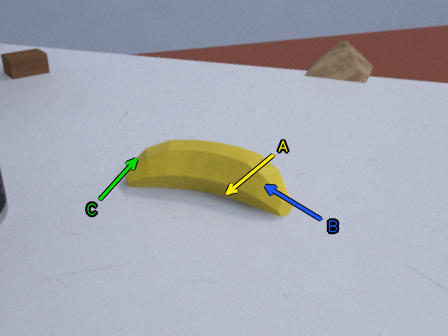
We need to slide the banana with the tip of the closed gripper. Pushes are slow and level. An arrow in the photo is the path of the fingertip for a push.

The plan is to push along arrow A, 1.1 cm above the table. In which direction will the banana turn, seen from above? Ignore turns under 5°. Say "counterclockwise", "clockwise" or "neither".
clockwise
